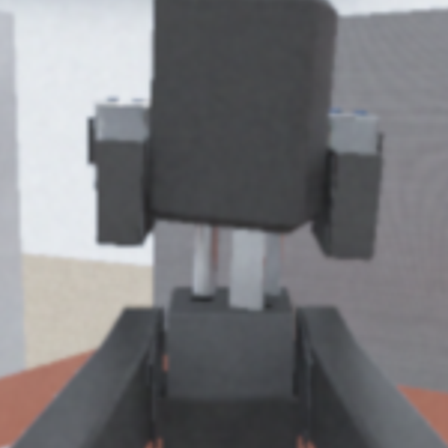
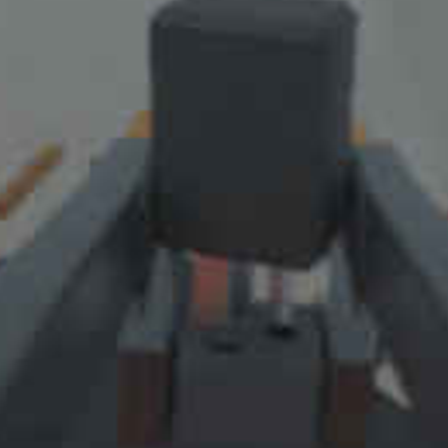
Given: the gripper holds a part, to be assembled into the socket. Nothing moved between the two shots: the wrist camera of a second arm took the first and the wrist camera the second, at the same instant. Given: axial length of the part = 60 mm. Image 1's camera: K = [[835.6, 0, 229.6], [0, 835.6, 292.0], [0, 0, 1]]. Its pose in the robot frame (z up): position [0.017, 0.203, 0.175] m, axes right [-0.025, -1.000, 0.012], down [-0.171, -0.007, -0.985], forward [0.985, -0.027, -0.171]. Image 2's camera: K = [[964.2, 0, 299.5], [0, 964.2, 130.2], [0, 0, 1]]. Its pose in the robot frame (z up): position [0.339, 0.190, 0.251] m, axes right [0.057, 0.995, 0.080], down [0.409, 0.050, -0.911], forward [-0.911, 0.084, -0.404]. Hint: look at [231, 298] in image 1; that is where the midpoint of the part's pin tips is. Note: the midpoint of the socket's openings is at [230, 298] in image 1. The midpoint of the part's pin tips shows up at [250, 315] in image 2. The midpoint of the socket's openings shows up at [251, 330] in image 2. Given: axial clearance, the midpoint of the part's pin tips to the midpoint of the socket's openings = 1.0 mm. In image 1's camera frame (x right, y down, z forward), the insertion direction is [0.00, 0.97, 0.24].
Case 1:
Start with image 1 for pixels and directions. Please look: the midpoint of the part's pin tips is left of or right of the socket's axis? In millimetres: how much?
0 mm

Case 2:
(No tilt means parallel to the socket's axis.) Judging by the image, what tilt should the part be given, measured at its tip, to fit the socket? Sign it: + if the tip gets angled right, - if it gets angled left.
3°

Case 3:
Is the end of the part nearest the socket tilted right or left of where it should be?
left

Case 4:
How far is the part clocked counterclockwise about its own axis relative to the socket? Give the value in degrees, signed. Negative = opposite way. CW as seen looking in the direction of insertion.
-18

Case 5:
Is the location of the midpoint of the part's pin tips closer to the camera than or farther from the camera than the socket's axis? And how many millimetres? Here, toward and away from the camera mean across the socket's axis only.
4 mm closer

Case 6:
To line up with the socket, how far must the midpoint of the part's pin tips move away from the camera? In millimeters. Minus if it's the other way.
4
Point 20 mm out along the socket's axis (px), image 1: [230, 204]
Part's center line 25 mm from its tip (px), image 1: [238, 176]
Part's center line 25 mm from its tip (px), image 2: [252, 193]
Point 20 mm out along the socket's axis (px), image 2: [259, 233]
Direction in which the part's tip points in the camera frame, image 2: [-0.03, 0.94, 0.34]
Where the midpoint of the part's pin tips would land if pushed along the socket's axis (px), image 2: [250, 320]
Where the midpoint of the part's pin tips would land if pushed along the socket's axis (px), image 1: [231, 303]
